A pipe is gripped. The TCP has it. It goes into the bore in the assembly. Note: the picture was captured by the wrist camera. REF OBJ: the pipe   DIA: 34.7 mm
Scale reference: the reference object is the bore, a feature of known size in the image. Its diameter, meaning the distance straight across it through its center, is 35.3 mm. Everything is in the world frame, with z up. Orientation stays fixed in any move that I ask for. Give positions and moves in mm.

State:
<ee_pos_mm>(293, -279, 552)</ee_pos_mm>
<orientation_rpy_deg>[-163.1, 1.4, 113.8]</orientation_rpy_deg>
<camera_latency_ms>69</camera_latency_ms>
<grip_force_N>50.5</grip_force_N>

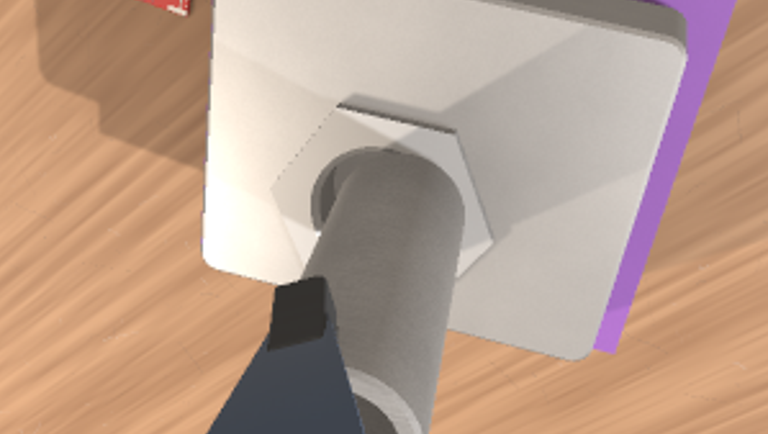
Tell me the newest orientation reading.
[-163.1, 1.4, 113.8]
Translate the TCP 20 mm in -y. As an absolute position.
(293, -299, 552)
